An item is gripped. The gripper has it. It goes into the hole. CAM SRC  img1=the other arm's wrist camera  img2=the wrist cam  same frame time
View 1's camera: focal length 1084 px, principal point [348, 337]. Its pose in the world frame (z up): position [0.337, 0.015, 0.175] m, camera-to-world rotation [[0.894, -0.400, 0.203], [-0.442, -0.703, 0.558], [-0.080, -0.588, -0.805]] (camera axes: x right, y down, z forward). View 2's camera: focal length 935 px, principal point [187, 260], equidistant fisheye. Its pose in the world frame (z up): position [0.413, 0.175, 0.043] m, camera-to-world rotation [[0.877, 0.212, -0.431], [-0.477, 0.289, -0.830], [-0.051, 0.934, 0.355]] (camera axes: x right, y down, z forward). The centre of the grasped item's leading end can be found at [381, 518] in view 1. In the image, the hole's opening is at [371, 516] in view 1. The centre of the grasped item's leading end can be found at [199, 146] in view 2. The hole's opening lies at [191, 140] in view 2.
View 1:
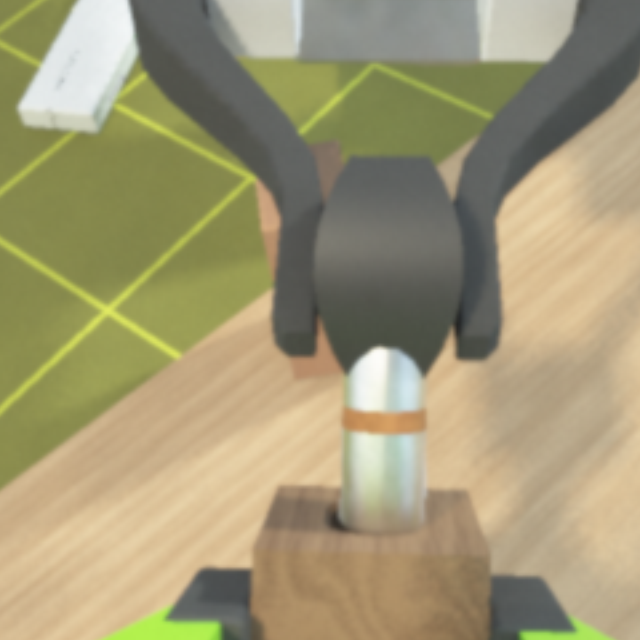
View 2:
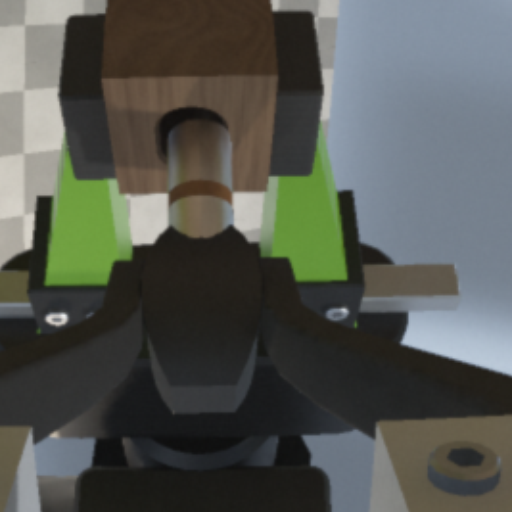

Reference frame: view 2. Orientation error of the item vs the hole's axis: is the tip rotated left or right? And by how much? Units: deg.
0.0°
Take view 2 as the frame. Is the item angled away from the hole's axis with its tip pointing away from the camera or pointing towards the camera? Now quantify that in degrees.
0.0°
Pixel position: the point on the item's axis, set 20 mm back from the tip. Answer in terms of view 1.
[386, 325]
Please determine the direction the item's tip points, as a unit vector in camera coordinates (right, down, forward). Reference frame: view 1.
[-0.02, 1.00, 0.08]
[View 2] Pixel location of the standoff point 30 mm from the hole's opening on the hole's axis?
[194, 342]
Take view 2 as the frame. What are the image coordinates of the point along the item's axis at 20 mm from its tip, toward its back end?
[201, 275]
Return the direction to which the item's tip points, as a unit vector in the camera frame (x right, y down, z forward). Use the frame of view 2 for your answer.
[-0.01, -0.88, 0.47]
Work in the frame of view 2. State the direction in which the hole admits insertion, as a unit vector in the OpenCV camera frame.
[-0.01, -0.88, 0.47]
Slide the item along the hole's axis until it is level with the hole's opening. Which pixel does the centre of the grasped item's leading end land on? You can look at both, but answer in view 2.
[199, 145]
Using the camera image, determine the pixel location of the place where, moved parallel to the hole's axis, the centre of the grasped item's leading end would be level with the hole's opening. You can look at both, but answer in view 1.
[381, 519]
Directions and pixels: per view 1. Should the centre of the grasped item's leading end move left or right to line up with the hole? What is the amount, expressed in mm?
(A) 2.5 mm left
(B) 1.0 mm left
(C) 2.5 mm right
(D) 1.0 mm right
B
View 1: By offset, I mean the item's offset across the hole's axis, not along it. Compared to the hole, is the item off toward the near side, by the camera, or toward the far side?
Toward the near side, 1.4 mm.
